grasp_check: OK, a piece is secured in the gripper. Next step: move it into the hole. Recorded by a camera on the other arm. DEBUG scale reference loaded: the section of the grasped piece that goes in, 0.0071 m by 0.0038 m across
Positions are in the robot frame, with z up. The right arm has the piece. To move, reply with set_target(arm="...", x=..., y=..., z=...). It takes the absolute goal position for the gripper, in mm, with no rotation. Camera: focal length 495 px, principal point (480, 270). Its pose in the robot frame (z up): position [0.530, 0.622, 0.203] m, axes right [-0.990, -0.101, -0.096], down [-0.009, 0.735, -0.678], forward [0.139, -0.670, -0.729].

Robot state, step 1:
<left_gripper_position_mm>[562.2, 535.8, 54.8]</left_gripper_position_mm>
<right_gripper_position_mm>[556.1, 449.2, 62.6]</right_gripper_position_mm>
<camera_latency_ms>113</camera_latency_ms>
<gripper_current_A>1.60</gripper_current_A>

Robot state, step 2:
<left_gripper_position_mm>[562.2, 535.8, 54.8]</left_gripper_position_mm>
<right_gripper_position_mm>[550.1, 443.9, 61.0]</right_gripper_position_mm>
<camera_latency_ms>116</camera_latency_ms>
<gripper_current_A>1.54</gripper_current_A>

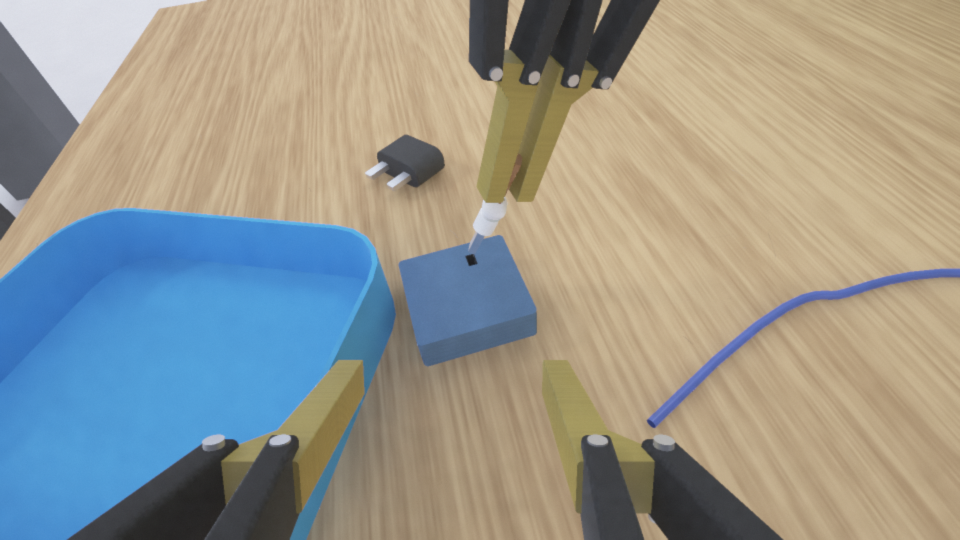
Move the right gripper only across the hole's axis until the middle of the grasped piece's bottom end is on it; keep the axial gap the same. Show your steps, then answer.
Now at [550.1, 443.9, 61.0]
Move by [1.4, -0.4, 0.0]
x: 550.1 + 1.4 = 551.5
y: 443.9 - 0.4 = 443.5
z: 61.0 + 0.0 = 61.0
=> set_target(arm="right", x=551.5, y=443.5, z=61.0)

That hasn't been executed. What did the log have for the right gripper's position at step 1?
[556.1, 449.2, 62.6]

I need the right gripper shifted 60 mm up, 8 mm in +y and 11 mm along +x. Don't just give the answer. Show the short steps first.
Now at [550.1, 443.9, 61.0]
Move by [11.0, 8.0, 60.0]
x: 550.1 + 11.0 = 561.1
y: 443.9 + 8.0 = 451.9
z: 61.0 + 60.0 = 121.0
=> set_target(arm="right", x=561.1, y=451.9, z=121.0)
